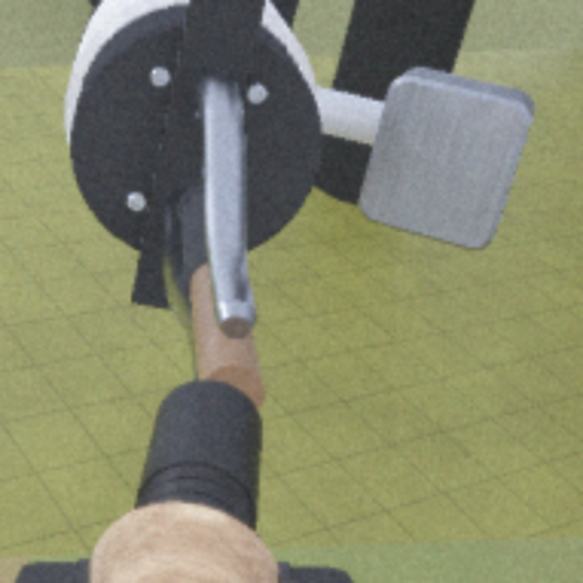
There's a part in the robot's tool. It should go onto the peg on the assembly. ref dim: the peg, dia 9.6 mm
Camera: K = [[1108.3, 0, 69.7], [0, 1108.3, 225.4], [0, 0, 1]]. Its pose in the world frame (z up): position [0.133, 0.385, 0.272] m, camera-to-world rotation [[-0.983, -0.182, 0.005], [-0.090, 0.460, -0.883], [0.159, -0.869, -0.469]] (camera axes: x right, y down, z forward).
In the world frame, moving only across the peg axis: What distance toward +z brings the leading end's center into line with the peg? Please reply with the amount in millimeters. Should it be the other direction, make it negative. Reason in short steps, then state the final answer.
Move to the right ≈ 3.9 mm, along [-0.95, -0.04, 0.32]
Move further from the camera ≈ -0.8 mm, along [-0.32, 0.13, -0.94]
z: 3.9 × 0.32 + -0.8 × -0.94 = 2.0 mm
Answer: 2.0

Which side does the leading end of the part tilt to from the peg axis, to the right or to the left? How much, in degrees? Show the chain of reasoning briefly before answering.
Leading end at (208, 426)
30 mm back along its center line: (189, 555)
If it were straight, that would be at (221, 556)
The difference has a component of 32.5 px to the left
At about 8.61 px/mm, that's 32.5 / 8.61 = 3.8 mm
Its back end leans asin(3.8 / 30) = 7° that way, so its leading end points to the right
Answer: 7 degrees right

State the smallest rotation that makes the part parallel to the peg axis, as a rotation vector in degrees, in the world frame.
[2, -1, 7]

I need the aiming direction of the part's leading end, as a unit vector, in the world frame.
[-0.12, -0.99, -0.11]

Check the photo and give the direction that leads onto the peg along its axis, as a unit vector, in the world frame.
[0.00, -0.99, -0.14]

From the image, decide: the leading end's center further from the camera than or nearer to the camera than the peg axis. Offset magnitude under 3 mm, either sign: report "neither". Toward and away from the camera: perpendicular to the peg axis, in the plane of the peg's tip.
neither

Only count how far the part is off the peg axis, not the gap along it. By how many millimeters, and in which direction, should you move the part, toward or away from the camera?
0.8 mm toward the camera

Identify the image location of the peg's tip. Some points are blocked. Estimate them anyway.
(232, 394)

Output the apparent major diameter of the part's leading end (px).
108

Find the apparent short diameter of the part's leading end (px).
92

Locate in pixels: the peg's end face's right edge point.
(265, 390)

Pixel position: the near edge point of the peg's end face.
(229, 365)

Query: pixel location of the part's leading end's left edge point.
(156, 428)

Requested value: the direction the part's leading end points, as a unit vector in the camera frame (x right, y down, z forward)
[0.19, -0.34, 0.92]

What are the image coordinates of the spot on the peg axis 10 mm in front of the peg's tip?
(237, 428)

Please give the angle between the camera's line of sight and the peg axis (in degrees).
29

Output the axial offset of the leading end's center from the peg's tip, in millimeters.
7.2

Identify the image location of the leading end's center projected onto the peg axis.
(236, 418)

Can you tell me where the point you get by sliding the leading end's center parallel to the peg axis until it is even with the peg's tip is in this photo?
(206, 401)
